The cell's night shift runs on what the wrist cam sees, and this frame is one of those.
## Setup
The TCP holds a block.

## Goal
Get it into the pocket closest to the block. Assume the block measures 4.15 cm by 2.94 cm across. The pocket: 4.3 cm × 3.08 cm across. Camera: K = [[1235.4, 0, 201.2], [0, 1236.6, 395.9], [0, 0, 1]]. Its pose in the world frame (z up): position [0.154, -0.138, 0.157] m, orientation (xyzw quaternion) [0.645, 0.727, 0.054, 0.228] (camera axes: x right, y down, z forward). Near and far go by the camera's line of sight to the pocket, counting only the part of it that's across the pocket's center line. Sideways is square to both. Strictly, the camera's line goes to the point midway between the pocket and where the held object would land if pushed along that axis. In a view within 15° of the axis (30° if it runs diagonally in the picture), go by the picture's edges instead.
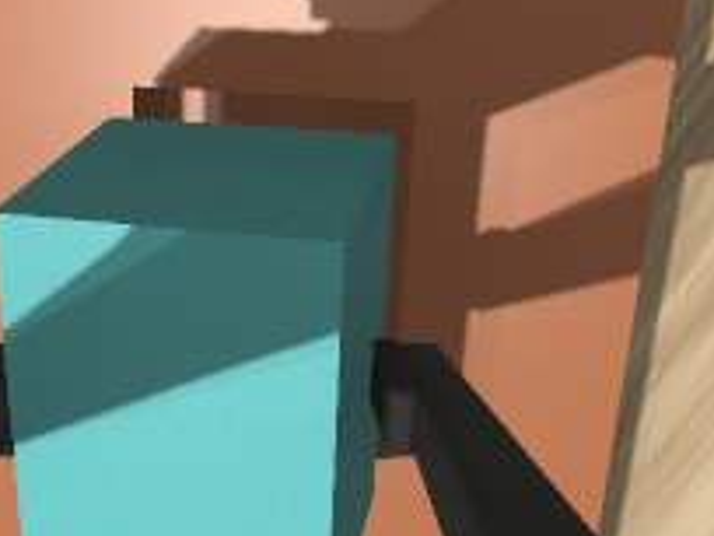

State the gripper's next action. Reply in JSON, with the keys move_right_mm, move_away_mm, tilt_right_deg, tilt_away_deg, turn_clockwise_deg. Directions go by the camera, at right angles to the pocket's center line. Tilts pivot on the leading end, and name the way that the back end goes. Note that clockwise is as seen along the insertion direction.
{"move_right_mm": 0.0, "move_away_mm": -0.1, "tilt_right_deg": 0, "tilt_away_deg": 0, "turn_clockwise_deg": 0}

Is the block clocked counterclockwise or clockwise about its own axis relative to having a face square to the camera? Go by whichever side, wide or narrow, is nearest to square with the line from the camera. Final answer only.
Counterclockwise

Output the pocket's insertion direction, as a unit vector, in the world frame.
[-0.09, 0.00, -1.00]

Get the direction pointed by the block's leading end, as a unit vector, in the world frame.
[-0.09, 0.00, -1.00]

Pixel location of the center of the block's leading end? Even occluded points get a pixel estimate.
x=248, y=315

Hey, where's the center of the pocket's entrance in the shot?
x=267, y=281

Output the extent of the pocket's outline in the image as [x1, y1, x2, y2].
[132, 86, 415, 460]

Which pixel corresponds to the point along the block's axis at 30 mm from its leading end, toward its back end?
x=167, y=452

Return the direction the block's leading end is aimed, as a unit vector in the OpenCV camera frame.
[0.27, -0.45, 0.85]

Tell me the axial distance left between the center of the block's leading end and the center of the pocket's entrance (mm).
9.6 mm

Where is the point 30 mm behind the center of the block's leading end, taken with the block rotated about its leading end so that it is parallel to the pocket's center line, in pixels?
x=169, y=451

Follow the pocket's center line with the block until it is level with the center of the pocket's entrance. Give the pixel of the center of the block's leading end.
x=267, y=282

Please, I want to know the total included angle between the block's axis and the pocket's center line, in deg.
0°
